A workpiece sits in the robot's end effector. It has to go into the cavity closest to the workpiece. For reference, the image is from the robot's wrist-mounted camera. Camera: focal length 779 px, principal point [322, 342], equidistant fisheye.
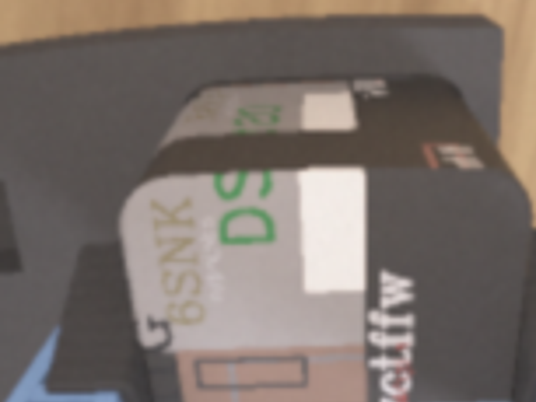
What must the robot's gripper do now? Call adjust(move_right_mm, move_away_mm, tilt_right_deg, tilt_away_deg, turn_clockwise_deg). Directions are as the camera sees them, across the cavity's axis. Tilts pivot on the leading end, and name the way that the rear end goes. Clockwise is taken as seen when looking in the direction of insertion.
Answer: adjust(0.0, -0.2, 0, 0, 0)
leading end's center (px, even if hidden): [327, 214]
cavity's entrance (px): [327, 209]
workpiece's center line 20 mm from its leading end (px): [329, 277]
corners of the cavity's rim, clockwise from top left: [177, 83], [467, 73], [456, 323], [205, 331]
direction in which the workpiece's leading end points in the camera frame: [-0.01, -0.53, 0.85]
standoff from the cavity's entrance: 1.4 mm
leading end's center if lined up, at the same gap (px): [327, 213]
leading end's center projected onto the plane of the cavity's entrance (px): [326, 210]
